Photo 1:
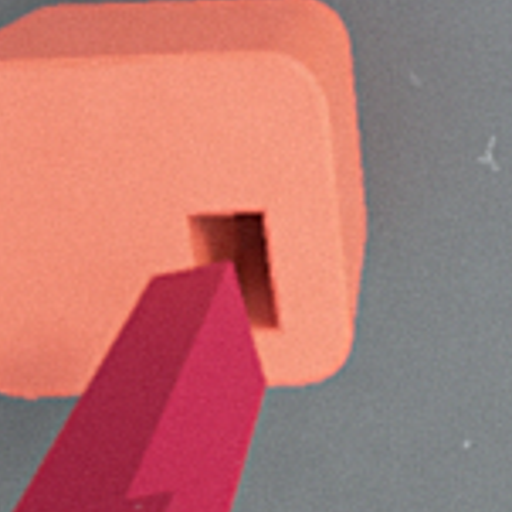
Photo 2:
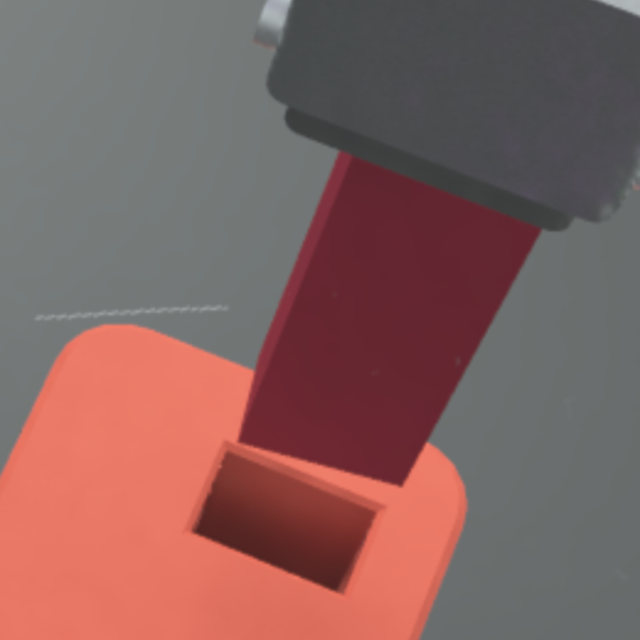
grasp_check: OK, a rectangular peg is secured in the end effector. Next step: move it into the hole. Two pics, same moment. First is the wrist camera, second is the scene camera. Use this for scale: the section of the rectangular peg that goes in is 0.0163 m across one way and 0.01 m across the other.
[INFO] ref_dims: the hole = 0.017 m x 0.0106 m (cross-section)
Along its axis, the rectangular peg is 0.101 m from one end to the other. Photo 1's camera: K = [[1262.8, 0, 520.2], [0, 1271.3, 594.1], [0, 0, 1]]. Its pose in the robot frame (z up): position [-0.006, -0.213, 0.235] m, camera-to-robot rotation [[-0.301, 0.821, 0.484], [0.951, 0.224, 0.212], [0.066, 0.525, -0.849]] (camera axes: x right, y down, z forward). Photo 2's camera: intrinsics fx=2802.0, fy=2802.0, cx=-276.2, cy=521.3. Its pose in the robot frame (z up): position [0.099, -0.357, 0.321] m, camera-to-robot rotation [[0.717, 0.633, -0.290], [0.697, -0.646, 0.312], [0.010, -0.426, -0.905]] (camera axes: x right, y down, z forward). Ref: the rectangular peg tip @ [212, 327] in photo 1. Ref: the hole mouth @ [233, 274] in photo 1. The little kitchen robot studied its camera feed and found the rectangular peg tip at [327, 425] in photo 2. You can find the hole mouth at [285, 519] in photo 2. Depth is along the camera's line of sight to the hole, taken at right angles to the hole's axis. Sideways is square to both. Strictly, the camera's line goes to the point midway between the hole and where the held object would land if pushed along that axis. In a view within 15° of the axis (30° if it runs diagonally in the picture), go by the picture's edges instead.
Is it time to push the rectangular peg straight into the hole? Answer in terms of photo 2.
No. Roll the rectangular peg 8° clockwise, as seen from its rear end. Then push it straight in.
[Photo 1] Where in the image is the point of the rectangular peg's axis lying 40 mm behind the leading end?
[153, 468]
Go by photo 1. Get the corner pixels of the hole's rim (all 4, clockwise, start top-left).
[185, 216], [262, 212], [278, 330], [205, 334]
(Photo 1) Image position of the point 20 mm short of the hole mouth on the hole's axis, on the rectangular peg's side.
[213, 323]
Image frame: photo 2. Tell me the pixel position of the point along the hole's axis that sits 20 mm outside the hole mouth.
[324, 432]
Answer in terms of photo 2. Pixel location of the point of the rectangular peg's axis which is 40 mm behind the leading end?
[425, 213]
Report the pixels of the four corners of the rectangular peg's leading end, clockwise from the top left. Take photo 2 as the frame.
[264, 371], [408, 409], [392, 480], [246, 441]
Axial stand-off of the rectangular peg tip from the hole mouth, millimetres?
21 mm
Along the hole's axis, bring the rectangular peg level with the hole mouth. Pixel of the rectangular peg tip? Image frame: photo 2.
[285, 519]
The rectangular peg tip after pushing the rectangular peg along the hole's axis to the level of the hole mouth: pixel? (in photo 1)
[233, 274]
